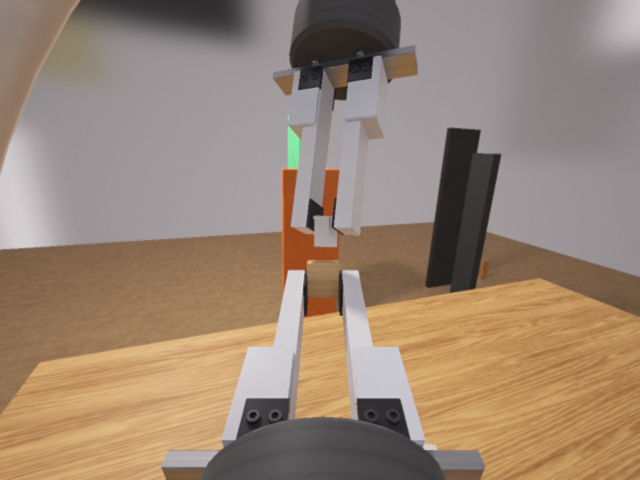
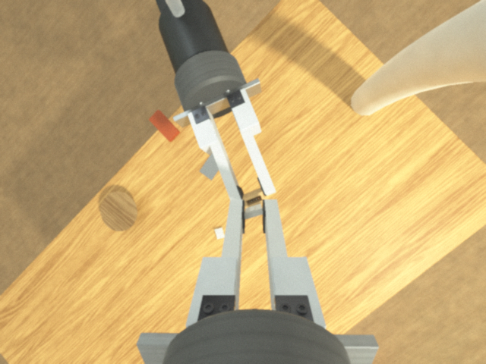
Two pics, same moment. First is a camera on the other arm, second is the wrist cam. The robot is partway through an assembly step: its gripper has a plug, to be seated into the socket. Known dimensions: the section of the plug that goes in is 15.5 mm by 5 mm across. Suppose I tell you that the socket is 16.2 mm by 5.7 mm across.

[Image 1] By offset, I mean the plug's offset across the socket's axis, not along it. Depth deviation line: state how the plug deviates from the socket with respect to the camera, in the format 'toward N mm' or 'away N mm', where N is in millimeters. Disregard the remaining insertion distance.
away 4.5 mm

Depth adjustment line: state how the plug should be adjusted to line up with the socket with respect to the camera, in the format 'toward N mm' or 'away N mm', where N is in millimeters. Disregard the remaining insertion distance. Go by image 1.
toward 4.5 mm

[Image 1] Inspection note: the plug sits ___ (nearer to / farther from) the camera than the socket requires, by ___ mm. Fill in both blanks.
Farther from, 4.5 mm

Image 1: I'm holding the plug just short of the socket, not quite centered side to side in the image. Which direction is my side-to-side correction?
Leftward.
